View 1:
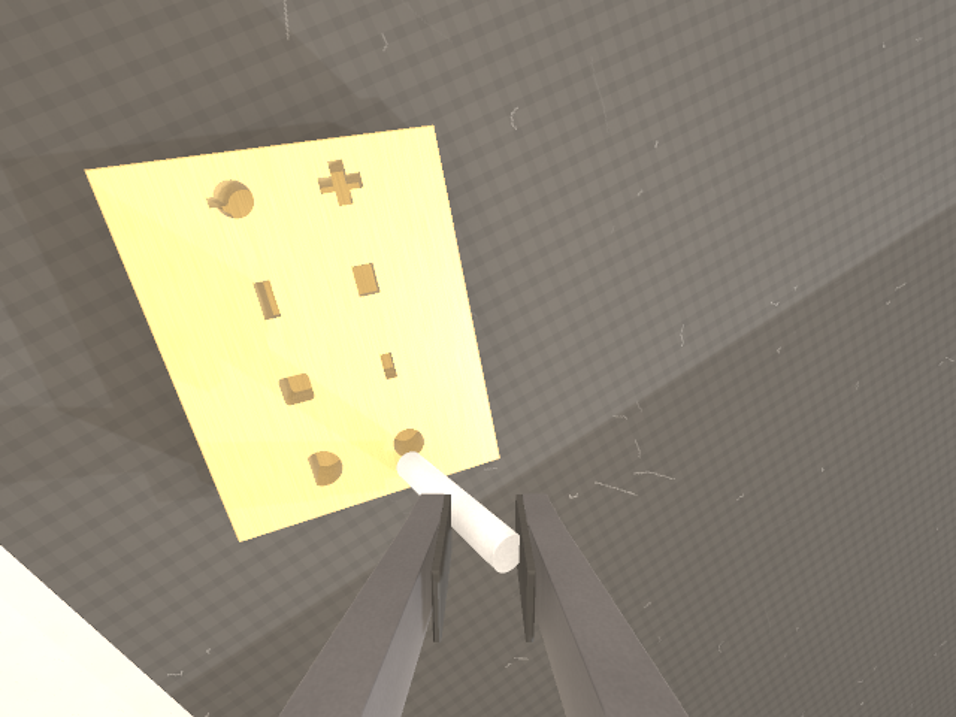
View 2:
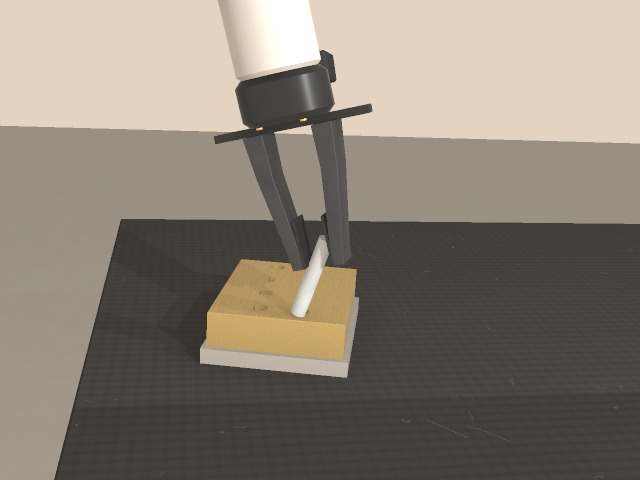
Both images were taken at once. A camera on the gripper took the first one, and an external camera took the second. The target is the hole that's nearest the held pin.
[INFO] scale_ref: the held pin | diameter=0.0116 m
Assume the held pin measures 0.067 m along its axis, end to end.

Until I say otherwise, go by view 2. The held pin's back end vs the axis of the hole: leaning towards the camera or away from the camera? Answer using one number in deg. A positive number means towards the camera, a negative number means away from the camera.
6

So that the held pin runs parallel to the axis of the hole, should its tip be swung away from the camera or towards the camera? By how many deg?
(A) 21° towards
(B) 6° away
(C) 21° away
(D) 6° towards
D

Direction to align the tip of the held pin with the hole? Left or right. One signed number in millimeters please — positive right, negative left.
2.9

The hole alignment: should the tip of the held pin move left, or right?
Right

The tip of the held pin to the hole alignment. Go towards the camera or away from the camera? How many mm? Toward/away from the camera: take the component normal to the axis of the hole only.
Away, 8.5 mm

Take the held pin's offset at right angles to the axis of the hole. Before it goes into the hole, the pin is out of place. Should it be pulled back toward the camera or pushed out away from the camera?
Pushed out

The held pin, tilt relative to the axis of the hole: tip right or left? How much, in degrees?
Left, 16°

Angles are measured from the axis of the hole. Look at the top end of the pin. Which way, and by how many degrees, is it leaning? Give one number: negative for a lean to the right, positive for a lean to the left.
-16°

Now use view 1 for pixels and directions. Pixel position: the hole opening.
(409, 443)

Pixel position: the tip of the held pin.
(409, 465)

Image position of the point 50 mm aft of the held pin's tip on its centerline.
(476, 524)

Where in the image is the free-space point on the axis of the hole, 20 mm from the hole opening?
(415, 463)

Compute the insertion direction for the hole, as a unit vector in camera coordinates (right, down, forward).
[-0.29, -0.22, 0.93]

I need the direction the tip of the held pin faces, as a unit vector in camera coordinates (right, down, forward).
[-0.56, -0.21, 0.80]

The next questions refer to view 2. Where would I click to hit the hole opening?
(301, 311)

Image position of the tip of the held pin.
(297, 313)

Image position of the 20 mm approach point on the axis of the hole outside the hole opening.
(302, 287)

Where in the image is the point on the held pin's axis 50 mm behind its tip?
(319, 258)

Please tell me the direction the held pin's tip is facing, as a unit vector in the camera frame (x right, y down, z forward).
[-0.33, 0.86, 0.38]

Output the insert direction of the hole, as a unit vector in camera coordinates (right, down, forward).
[-0.06, 0.95, 0.29]

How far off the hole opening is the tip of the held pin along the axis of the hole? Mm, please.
1.9 mm

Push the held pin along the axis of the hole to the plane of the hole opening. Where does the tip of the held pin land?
(297, 315)

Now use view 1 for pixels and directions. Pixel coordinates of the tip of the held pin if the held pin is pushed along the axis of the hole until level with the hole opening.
(409, 463)

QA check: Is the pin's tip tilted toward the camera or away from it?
The tip is tilted 5° toward the camera.
